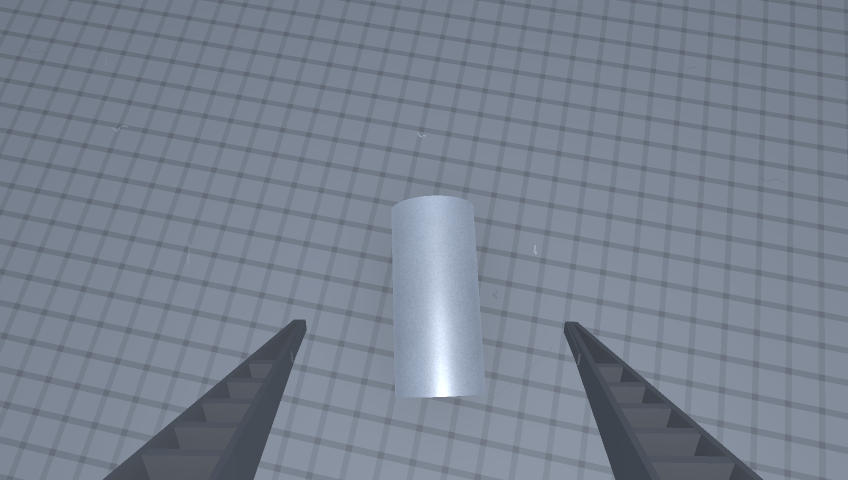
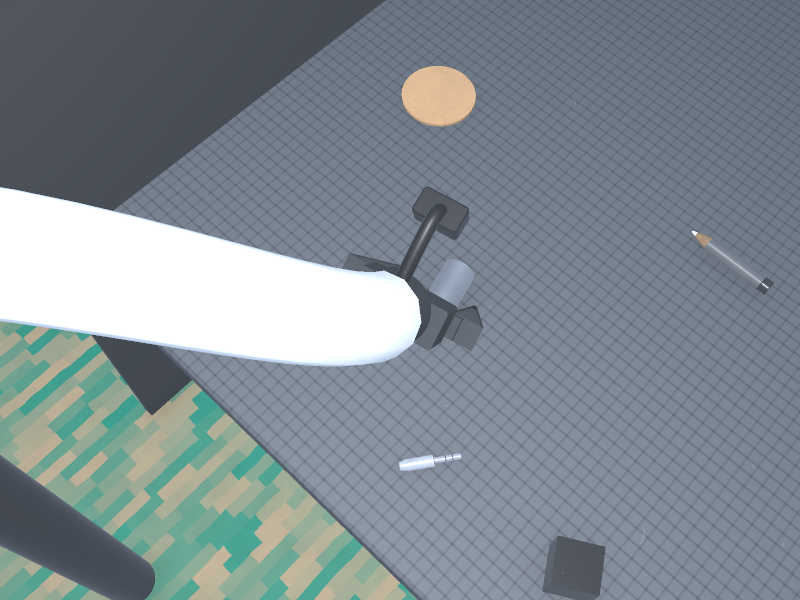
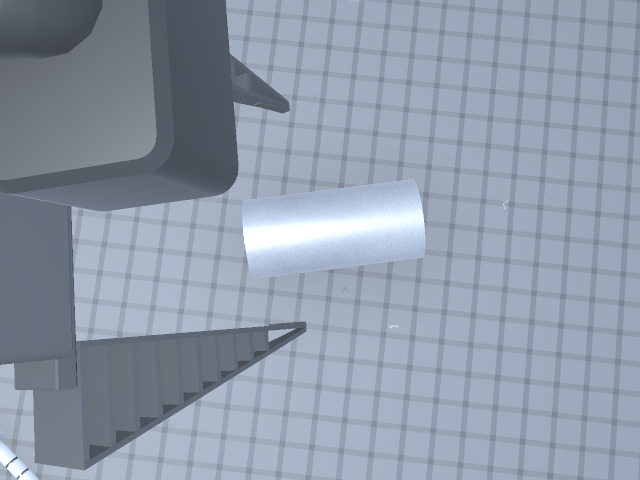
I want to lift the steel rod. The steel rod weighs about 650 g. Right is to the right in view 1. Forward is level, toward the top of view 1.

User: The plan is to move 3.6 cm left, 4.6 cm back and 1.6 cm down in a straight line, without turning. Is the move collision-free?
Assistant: Yes
